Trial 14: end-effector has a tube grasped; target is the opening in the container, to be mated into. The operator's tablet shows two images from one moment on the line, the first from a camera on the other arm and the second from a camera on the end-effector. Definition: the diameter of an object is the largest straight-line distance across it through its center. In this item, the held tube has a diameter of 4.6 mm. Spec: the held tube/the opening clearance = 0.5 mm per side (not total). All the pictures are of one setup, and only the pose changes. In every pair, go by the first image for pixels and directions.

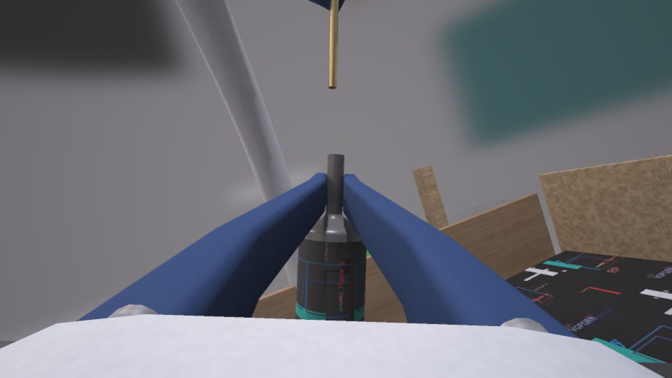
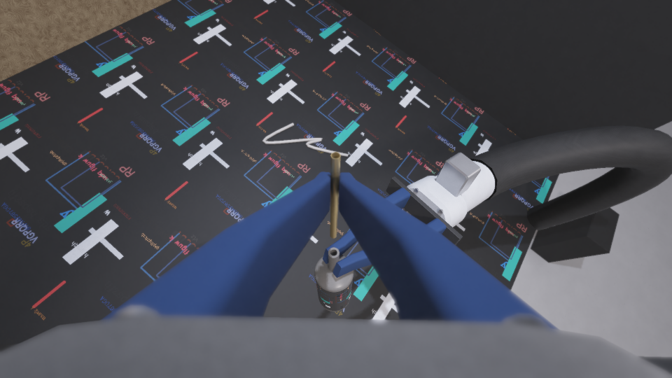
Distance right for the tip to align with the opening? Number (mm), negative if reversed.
3.4
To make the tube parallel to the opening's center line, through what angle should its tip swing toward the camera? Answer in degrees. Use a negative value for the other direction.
1
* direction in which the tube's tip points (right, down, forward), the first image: [-0.02, 1.00, 0.00]

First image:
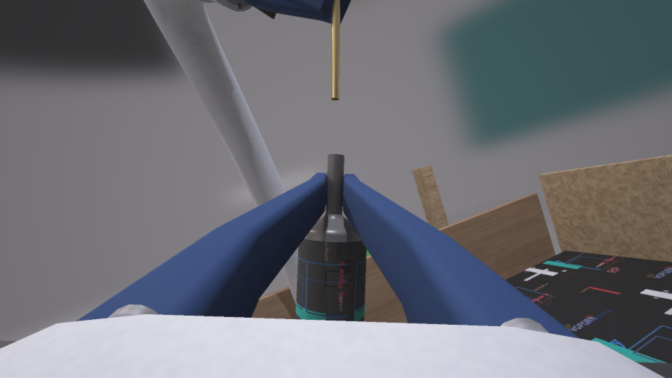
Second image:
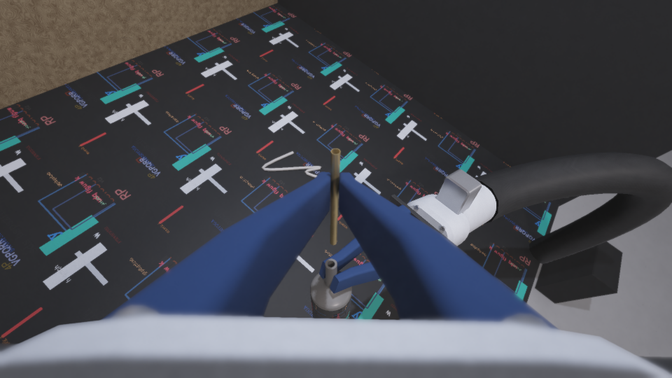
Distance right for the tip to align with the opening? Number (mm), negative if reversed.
1.6
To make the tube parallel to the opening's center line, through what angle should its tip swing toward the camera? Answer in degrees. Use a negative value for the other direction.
-1
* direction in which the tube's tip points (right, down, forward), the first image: [-0.01, 1.00, -0.04]

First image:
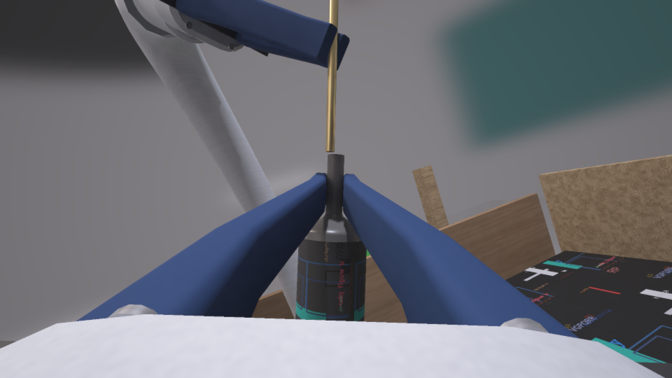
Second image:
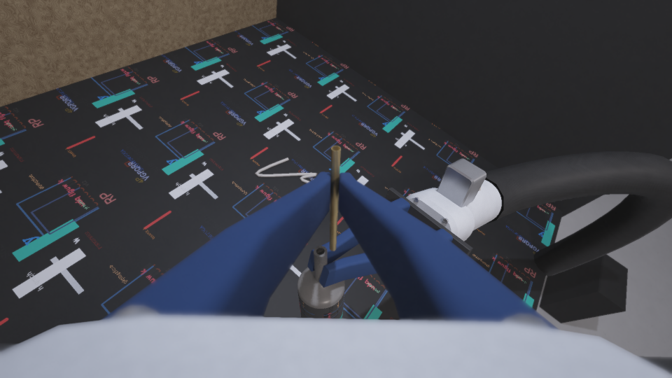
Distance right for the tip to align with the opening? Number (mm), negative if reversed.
3.2
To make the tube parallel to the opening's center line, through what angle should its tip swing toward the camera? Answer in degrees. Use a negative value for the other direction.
0
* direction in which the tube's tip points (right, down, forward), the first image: [-0.03, 1.00, -0.02]

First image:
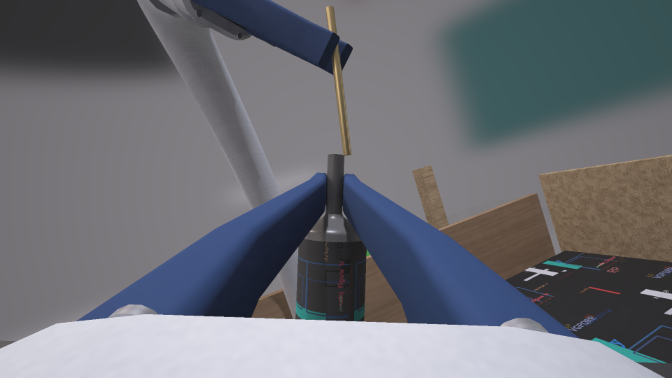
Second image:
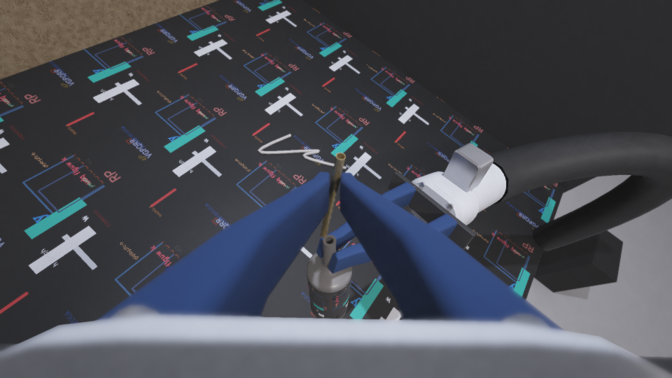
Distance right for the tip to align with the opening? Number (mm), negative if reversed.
-6.1
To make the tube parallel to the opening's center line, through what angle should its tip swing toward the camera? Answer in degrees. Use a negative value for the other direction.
2
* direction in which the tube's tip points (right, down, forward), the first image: [0.12, 0.99, 0.01]
